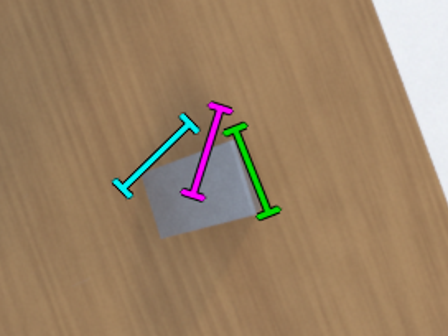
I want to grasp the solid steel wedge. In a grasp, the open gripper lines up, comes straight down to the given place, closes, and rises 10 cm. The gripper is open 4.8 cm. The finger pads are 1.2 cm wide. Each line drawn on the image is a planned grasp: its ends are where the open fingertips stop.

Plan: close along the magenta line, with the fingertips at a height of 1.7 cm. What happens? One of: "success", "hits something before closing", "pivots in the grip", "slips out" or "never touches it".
hits something before closing
